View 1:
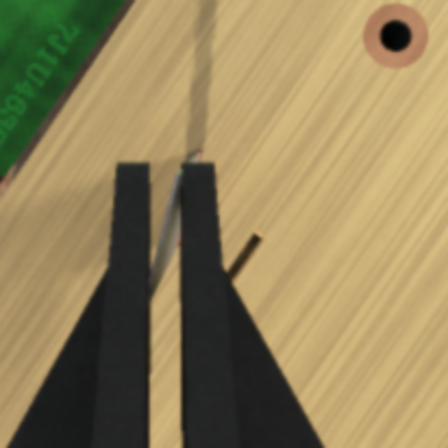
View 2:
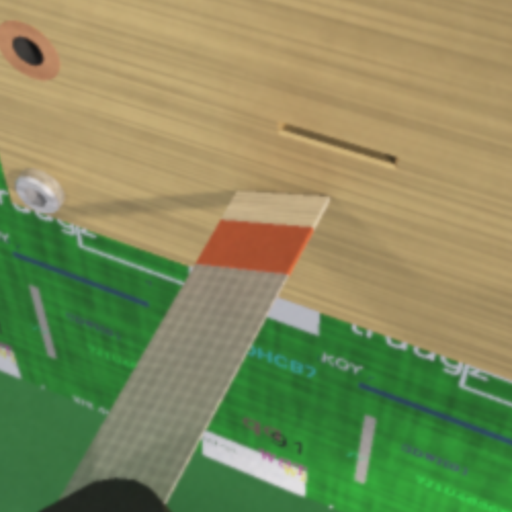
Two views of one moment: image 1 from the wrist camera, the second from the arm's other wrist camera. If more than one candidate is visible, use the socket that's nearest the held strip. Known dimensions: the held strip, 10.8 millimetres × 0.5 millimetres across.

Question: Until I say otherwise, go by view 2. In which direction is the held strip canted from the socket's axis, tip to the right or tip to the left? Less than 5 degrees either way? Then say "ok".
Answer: ok
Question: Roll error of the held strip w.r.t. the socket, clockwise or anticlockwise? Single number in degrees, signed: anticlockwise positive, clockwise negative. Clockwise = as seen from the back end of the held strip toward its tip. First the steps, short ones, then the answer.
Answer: Across its tip, its midline runs from (237, 192) to (329, 198)
Matched to the socket, that would run from (234, 179) to (332, 211)
So it's rolled about 20° anticlockwise
=> 20
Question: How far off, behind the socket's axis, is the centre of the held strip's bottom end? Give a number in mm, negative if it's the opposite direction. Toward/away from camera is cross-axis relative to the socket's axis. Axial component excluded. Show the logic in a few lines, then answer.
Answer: Tip at (282, 195), socket at (336, 145)
Gap along the axis ≈ 0.2 mm
Pushed straight in, it lands at (283, 193)
Its miss has a component of 68.5 px away from the viewer
Scale that way ≈ 6.56 px/mm
Offset = 68.5 / 6.56 = 10.4 mm
=> 10.4
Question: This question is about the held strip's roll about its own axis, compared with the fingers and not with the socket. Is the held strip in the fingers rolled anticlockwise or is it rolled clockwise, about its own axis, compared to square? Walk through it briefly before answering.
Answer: Across its tip, its midline runs from (237, 192) to (329, 198)
Square in the fingers, that would run from (243, 201) to (324, 189)
So it's rolled about 14° clockwise
=> clockwise
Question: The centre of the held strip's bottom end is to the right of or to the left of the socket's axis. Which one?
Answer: left
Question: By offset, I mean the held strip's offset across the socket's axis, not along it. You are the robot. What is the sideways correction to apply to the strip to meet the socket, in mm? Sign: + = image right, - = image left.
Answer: +2.1 mm
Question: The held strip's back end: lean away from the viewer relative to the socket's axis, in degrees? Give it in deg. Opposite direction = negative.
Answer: 2
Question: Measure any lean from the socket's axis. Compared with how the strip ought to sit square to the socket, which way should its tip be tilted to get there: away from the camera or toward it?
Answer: Away from the camera
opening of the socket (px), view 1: (230, 275)
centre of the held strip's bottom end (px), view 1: (191, 193)
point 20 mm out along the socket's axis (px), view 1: (235, 305)
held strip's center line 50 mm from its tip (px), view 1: (164, 238)
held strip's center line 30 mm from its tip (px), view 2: (148, 433)
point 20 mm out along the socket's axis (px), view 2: (245, 304)
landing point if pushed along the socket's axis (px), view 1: (191, 193)
